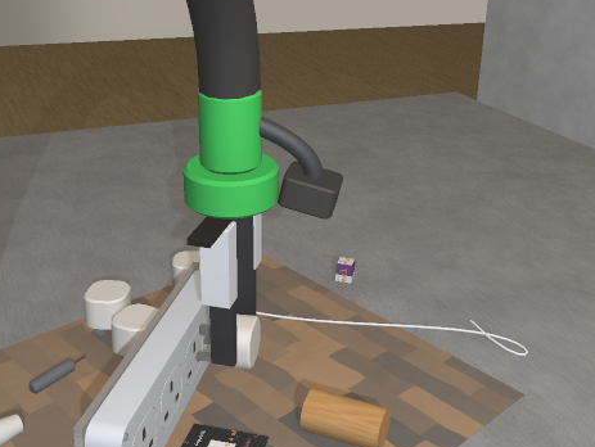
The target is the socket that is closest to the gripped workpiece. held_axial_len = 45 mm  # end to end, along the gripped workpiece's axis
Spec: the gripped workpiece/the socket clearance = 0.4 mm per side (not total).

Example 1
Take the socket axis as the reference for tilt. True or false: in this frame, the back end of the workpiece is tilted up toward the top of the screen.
True
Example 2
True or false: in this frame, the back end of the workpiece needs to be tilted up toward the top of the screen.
False
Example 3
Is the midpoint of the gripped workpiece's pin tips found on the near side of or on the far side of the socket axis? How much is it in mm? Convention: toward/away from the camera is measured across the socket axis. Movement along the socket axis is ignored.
Can't tell exactly from this view: somewhere between 2.0 mm to the near side and 13.0 mm to the far side. A closer look or another angle would help.
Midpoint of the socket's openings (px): (194, 355)
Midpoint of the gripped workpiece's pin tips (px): (200, 337)
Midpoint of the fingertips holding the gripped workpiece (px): (234, 346)
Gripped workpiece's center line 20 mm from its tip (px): (224, 339)
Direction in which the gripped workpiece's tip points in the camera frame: [-0.99, -0.06, 0.11]
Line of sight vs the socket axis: 74°
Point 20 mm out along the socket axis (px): (219, 358)
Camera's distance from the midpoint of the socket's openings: 64.6 cm
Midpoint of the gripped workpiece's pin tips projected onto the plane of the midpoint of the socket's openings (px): (199, 337)
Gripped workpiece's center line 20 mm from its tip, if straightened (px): (224, 340)
